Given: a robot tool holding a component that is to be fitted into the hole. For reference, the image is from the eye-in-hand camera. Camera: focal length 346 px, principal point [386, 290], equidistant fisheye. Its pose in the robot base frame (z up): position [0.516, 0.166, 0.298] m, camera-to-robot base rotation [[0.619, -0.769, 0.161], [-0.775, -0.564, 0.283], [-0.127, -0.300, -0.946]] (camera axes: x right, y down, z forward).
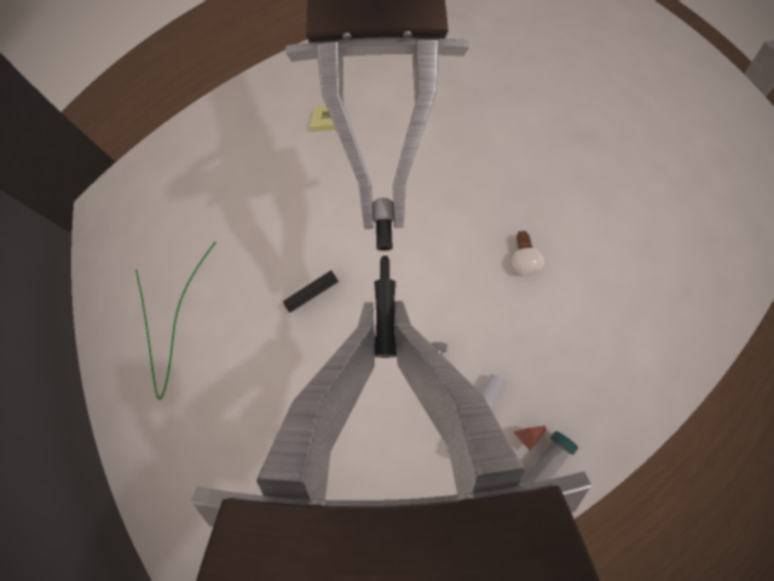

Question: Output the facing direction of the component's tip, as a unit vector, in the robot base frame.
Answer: [0.78, 0.63, -0.03]
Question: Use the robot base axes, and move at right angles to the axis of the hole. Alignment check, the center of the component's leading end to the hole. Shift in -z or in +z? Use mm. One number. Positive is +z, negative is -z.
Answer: -2.7
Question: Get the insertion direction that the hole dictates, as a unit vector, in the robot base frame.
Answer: [0.76, 0.65, 0.07]
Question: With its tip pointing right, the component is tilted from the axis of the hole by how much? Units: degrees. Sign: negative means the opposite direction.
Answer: 2
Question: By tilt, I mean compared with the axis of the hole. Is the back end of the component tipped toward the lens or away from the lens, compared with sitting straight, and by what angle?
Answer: Toward the lens, 6°
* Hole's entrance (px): [384, 248]
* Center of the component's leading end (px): [384, 256]
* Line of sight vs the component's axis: 65°
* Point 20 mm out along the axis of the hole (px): [386, 283]
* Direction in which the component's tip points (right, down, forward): [0.00, -0.94, 0.33]
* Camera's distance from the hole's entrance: 18.9 cm
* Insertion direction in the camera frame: [-0.04, -0.97, 0.24]
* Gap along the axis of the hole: 5.7 mm
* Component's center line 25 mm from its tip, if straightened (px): [386, 302]
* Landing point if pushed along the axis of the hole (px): [384, 246]
